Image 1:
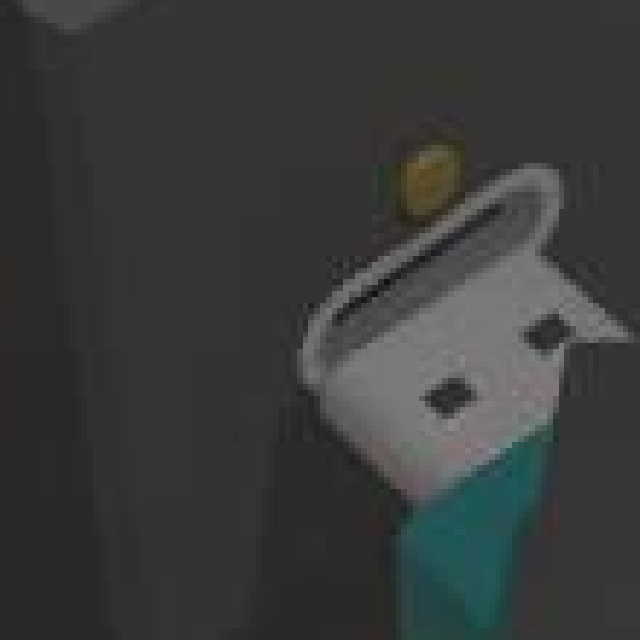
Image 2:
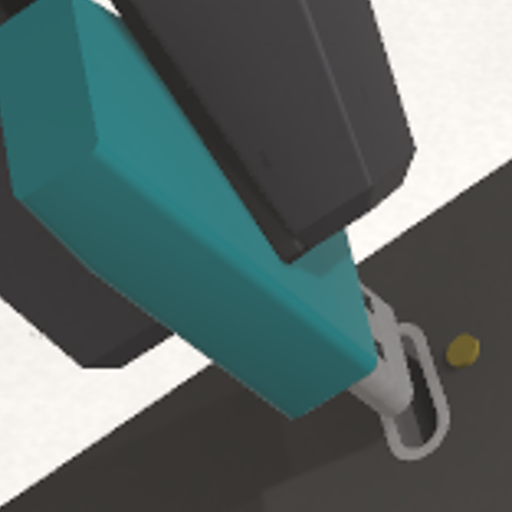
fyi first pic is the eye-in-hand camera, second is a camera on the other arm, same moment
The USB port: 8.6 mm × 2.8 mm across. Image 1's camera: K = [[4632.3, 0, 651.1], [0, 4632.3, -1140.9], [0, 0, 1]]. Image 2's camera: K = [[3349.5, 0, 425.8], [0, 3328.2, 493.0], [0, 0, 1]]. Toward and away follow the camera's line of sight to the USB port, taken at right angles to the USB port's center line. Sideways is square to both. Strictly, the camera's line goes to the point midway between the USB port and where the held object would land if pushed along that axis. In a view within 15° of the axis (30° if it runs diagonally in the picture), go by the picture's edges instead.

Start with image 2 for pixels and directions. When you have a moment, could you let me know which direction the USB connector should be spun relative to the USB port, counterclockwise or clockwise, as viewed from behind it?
Counterclockwise
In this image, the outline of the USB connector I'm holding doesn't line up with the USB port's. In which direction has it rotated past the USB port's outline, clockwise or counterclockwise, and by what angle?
Clockwise, 3°.
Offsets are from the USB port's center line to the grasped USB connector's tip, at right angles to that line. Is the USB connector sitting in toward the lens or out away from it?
out
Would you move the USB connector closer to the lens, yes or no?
Yes
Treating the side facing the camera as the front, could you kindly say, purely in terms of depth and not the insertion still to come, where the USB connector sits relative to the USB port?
Behind it
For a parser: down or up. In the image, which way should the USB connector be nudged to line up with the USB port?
down
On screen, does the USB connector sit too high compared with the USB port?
Yes
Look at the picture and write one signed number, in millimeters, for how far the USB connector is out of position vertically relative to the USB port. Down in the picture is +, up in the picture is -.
-0.6 mm
